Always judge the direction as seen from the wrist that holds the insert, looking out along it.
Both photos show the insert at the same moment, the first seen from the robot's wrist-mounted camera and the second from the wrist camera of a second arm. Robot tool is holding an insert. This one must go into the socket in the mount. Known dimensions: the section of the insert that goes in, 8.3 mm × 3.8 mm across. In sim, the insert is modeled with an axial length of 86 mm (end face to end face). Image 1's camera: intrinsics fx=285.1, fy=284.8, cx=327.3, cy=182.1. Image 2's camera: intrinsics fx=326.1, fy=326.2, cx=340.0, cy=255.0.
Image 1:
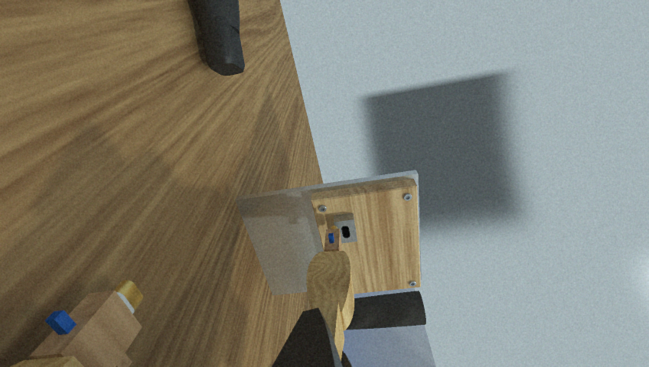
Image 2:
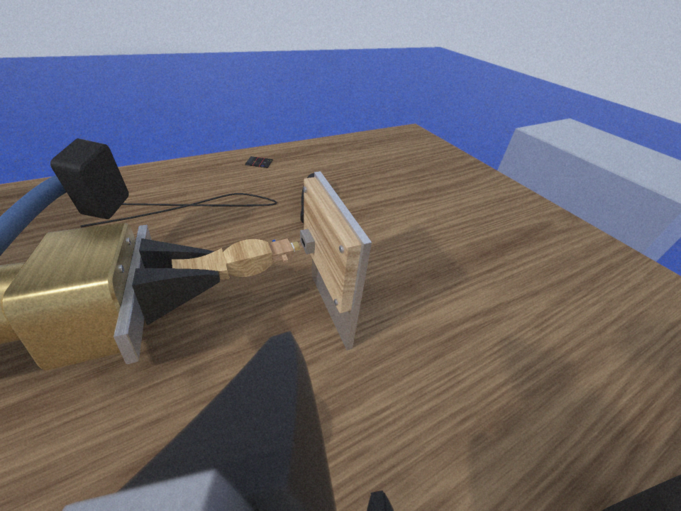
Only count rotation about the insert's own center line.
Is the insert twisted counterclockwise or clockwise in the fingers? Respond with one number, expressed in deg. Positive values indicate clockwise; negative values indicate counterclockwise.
14

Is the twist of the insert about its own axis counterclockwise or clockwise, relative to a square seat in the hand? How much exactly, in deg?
Clockwise, 14 degrees
